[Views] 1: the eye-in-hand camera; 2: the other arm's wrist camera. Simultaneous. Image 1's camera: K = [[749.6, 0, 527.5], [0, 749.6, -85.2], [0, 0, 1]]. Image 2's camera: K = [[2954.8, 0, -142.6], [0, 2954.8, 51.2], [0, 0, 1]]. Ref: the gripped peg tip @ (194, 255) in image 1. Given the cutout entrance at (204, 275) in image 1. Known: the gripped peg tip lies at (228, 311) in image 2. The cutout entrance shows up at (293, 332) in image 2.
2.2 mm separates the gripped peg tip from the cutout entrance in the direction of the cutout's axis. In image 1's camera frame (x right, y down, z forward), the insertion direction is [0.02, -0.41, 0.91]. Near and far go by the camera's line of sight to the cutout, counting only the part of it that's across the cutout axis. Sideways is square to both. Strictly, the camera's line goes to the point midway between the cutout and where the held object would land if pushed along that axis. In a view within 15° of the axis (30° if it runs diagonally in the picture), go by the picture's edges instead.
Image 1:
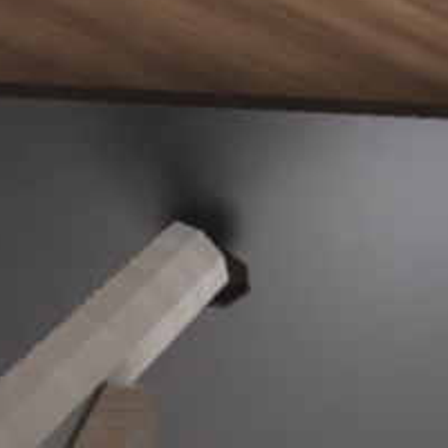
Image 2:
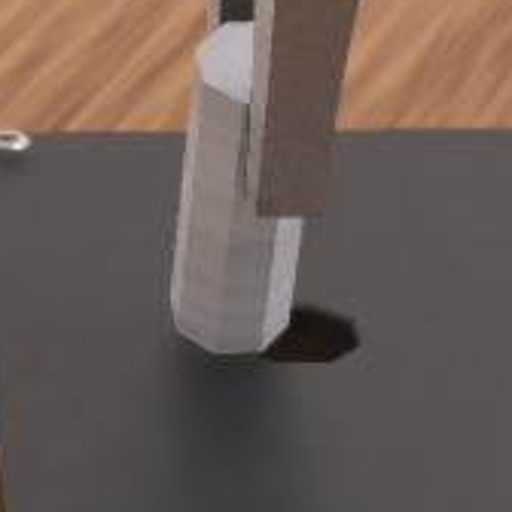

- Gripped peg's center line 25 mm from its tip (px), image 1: (28, 420)
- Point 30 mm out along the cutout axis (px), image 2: (309, 52)
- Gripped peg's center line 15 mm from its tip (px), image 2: (241, 205)
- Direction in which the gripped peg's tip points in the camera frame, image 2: [0.00, 0.74, 0.67]
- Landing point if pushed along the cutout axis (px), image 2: (227, 331)
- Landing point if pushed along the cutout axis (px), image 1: (201, 243)
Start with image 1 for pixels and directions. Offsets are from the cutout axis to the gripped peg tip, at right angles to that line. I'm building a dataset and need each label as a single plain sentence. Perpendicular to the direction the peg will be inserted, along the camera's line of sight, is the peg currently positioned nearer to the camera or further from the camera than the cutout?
It is positioned nearer to the camera.
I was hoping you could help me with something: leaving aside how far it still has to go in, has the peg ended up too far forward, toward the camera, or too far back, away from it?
forward
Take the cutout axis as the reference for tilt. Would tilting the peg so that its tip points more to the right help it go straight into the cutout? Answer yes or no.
no
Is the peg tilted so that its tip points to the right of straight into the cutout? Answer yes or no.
yes
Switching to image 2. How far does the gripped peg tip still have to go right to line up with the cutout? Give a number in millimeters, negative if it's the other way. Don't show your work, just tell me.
7
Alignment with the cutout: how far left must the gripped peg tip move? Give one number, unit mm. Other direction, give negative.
-7
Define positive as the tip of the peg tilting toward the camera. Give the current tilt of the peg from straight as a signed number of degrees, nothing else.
-20.8
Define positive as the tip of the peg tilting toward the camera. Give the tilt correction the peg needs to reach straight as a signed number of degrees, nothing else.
20.8
